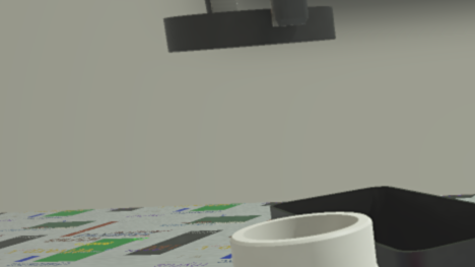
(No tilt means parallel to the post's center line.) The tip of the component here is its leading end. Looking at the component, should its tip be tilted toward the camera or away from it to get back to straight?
toward
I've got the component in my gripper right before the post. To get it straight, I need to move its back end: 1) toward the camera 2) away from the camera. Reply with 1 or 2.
2
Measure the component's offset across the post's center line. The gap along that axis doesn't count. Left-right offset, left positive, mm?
8.2 mm
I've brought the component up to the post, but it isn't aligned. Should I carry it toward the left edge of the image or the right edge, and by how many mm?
The right edge, 8.2 mm
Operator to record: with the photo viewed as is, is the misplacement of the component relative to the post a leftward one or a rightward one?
Leftward
